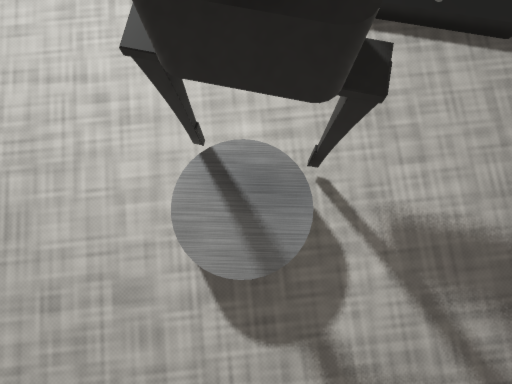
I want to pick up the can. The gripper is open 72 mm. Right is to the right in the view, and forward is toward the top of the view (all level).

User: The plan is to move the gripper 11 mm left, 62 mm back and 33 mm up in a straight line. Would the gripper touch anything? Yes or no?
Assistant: Yes
